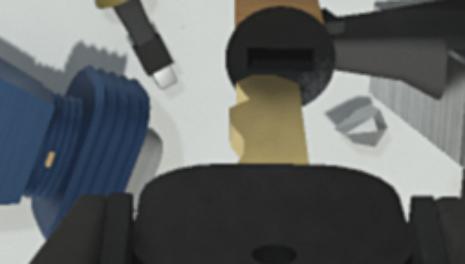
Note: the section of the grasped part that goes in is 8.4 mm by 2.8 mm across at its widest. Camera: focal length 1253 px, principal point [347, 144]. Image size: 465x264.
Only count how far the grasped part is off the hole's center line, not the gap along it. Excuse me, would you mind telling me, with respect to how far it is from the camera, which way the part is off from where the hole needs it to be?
Too far from the camera
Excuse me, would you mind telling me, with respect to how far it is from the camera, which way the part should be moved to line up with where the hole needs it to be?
Nearer the camera
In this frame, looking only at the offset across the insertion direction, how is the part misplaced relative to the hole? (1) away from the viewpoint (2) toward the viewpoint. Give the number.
1
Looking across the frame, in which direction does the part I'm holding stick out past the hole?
To the left.
